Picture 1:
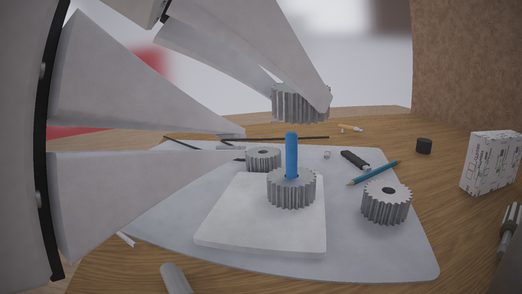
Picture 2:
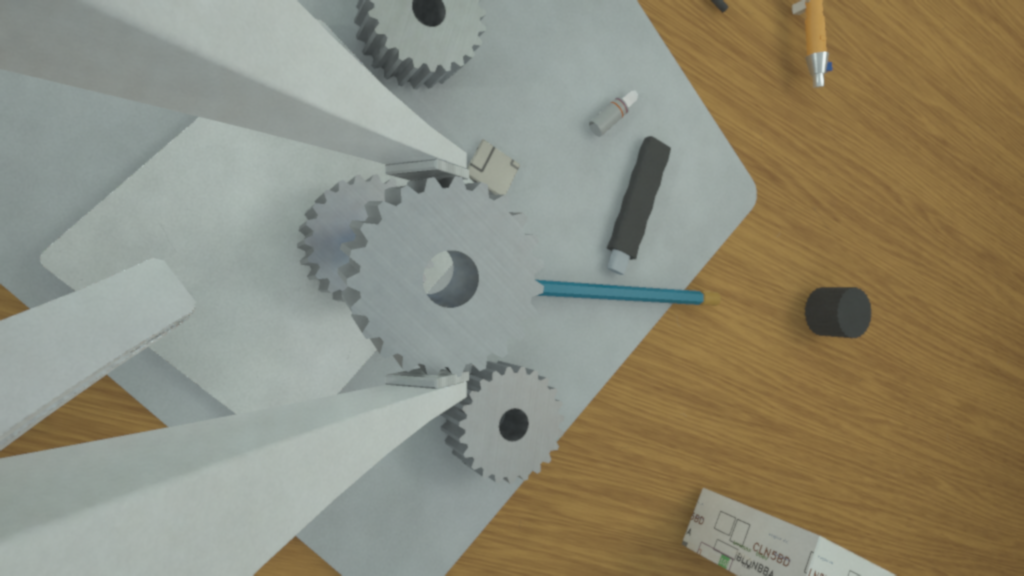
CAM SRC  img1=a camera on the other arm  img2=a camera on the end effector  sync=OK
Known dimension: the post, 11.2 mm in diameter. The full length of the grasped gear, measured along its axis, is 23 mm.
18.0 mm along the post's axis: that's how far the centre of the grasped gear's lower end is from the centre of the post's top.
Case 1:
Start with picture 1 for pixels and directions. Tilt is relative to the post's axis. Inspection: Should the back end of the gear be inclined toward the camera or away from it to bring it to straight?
The back end should be inclined 9° away from the camera.

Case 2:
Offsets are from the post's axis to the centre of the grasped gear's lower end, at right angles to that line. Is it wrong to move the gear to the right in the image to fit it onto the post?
Yes

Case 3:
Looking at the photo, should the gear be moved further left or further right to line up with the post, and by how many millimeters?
Further left, 8.2 mm

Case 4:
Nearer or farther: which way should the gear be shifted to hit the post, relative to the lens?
Farther

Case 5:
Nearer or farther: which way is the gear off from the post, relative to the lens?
Nearer
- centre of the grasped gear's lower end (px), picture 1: [300, 114]
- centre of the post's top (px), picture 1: [291, 132]
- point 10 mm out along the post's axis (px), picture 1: [291, 121]
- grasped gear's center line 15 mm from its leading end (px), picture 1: [300, 96]
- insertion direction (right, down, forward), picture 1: [0.05, 0.95, 0.32]
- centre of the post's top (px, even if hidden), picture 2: [406, 230]
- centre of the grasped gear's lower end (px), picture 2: [428, 269]
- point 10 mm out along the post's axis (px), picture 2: [416, 227]
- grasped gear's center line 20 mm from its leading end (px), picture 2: [447, 277]
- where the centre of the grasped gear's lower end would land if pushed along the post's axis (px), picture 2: [410, 270]
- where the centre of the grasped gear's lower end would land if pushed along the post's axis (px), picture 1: [300, 134]
